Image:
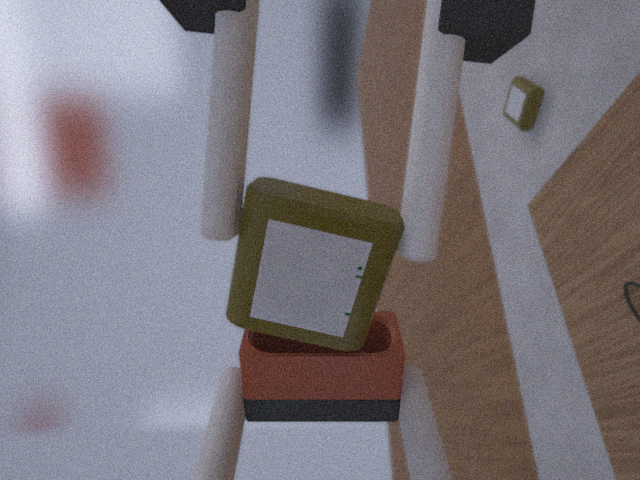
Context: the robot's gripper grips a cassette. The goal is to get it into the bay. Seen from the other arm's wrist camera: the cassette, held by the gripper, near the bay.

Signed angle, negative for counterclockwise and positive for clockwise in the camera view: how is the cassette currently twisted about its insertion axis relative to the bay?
3°
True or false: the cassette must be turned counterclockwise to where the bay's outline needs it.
True
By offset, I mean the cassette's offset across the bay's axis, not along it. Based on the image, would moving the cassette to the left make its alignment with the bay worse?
Yes
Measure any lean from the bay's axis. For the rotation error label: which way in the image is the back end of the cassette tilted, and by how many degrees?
Right, 13°
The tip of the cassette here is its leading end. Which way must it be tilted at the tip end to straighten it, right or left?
right
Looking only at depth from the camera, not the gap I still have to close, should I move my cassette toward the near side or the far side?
Toward the far side.
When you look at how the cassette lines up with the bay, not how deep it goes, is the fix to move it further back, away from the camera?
Yes
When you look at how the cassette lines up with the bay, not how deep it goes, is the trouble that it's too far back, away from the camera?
No
